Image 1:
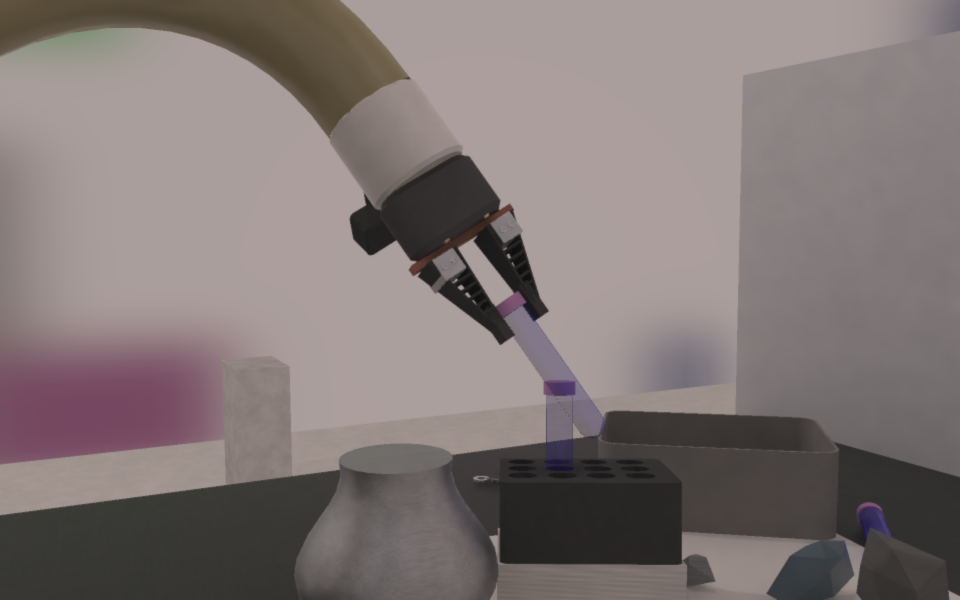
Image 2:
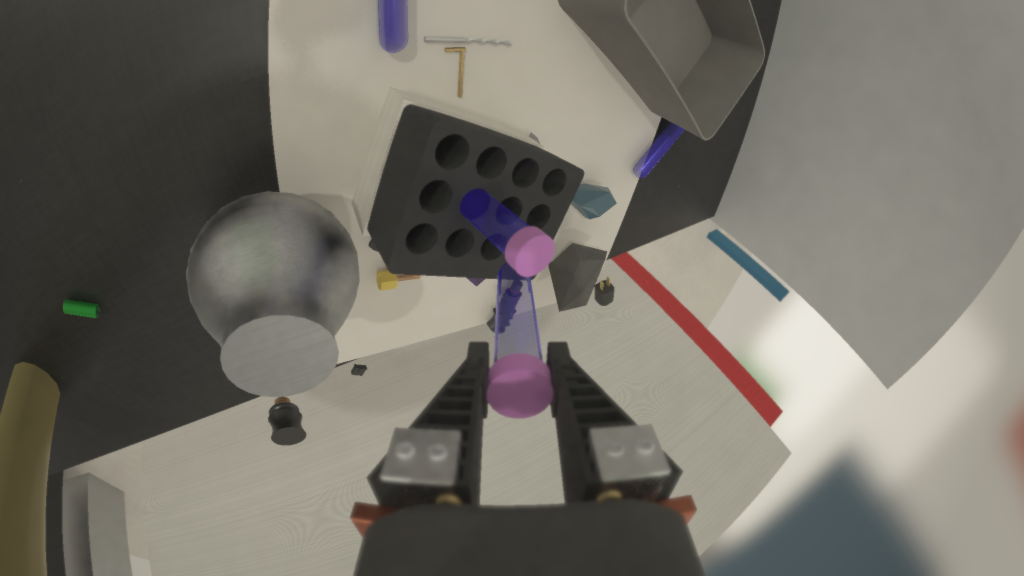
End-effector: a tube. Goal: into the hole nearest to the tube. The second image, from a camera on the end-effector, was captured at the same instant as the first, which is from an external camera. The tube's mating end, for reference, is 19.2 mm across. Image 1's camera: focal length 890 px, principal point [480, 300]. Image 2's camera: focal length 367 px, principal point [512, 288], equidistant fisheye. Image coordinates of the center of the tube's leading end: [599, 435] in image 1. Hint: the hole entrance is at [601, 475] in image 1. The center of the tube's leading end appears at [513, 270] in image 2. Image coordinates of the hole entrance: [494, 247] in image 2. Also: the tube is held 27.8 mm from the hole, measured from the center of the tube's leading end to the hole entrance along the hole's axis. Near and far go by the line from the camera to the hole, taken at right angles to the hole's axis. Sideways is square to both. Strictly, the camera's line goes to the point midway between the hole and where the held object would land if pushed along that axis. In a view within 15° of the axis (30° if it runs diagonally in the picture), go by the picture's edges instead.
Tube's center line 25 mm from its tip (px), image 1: [577, 405]
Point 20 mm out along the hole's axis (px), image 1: [601, 446]
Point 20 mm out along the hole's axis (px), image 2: [509, 262]
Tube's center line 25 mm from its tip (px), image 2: [514, 288]
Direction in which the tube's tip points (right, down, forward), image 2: [-0.02, -0.42, 0.91]
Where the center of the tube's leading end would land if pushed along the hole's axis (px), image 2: [491, 248]
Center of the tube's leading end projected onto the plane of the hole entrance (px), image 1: [599, 476]

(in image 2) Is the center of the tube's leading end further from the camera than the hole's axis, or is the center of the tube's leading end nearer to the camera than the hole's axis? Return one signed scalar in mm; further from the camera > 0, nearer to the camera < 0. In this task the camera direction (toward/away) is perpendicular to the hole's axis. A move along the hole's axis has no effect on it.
-1

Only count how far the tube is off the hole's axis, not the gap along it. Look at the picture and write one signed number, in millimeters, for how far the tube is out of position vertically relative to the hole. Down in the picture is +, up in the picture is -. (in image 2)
+2 mm

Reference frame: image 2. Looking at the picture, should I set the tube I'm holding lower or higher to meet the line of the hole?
higher

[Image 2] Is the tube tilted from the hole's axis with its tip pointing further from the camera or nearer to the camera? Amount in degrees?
Further, 32°

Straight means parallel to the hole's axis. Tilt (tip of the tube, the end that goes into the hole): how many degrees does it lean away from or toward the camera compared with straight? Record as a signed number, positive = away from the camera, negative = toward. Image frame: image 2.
32°
